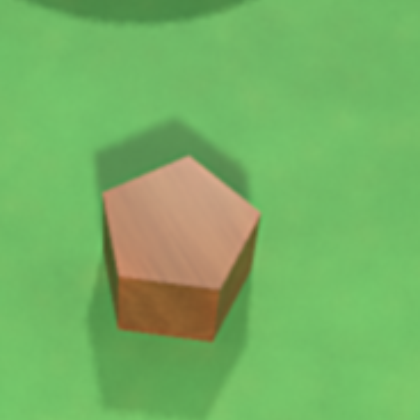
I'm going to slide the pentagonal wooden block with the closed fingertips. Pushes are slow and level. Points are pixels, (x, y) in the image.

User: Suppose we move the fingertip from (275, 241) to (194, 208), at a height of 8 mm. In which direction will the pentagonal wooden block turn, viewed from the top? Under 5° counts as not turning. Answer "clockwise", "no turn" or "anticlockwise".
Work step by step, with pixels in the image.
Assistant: In the image, it goes mostly left.
The center of mass is at (175, 253). Projected to the push's height, it's at (174, 268).
The push's line passes above the center of mass.
Pushing left, above the center of mass, turns it counterclockwise.
Answer: anticlockwise
